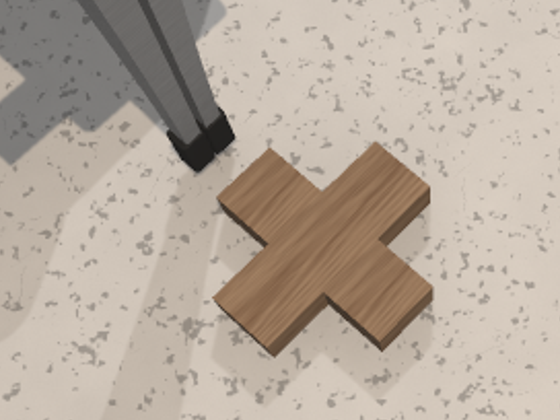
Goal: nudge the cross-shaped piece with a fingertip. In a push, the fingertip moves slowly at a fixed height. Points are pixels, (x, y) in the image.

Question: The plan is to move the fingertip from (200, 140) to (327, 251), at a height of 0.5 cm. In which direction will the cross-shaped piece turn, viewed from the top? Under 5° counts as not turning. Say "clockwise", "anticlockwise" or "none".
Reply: none
